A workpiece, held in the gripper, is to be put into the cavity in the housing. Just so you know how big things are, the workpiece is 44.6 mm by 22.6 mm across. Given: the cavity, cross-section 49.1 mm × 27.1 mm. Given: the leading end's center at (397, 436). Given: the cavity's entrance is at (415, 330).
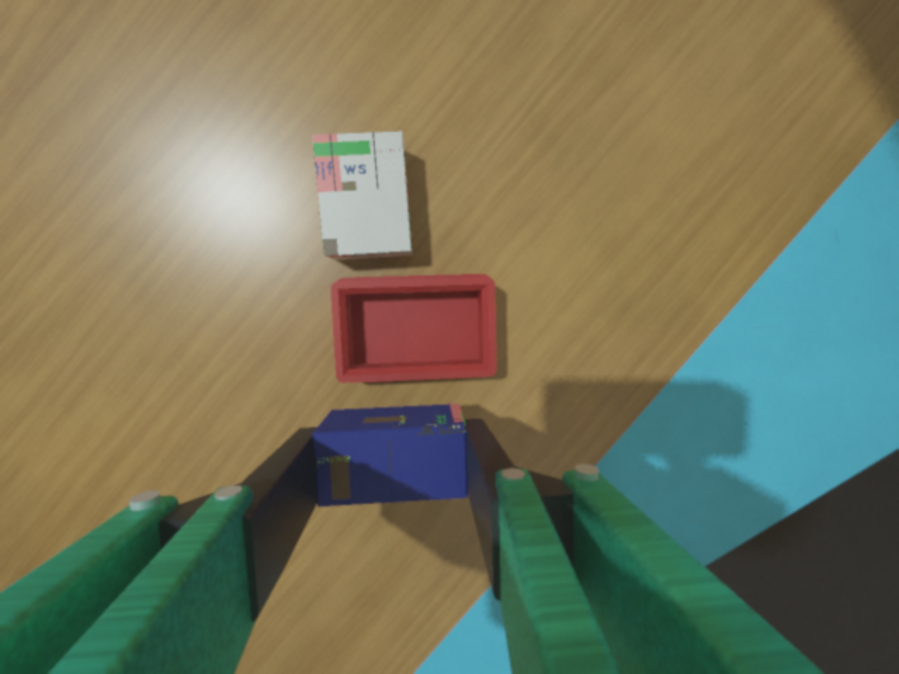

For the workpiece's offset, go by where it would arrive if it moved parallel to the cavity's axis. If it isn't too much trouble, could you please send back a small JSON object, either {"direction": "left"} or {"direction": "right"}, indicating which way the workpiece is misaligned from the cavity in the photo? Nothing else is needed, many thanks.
{"direction": "left"}
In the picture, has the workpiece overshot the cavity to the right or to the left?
It has overshot to the left.
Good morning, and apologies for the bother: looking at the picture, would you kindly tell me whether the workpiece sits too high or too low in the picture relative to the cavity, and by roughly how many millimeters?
Too low, by 37.9 mm
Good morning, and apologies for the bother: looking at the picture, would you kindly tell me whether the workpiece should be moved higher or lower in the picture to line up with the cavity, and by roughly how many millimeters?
Higher, by 37.9 mm
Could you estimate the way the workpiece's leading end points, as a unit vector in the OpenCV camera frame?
[-0.07, -0.10, 0.99]
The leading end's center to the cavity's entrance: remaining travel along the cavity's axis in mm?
Hard to tell when looking along the axis: about 0 to 8 mm. A look from the side would help.
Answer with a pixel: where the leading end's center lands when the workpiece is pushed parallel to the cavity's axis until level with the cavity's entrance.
(397, 433)
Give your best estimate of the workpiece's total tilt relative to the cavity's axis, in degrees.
0°
